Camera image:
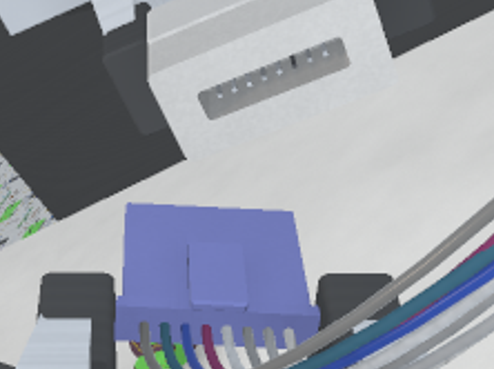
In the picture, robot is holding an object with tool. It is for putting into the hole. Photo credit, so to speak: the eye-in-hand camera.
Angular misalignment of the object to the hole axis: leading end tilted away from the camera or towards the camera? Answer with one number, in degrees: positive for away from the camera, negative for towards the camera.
+3
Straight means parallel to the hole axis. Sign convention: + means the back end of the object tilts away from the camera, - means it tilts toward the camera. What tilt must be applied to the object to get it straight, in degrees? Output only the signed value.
+3
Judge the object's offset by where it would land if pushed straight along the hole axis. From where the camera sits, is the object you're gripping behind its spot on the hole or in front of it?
Behind
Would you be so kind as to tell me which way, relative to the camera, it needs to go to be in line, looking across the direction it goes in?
Toward the camera
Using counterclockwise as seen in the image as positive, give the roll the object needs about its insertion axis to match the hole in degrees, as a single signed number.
28
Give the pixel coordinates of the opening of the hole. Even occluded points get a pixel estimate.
(272, 80)
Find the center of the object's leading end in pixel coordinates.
(208, 220)
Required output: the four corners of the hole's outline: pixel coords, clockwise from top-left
(195, 93), (340, 35), (351, 66), (209, 121)
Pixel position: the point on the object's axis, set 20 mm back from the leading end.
(214, 311)
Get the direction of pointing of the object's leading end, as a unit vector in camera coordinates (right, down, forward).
[0.03, -0.63, 0.78]
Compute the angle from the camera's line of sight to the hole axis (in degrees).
30 degrees
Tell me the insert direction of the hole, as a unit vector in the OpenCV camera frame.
[0.02, -0.67, 0.75]
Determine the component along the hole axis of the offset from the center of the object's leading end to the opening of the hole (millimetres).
30 mm
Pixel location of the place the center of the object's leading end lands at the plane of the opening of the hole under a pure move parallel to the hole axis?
(198, 108)
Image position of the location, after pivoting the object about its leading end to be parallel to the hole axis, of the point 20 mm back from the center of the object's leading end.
(216, 317)
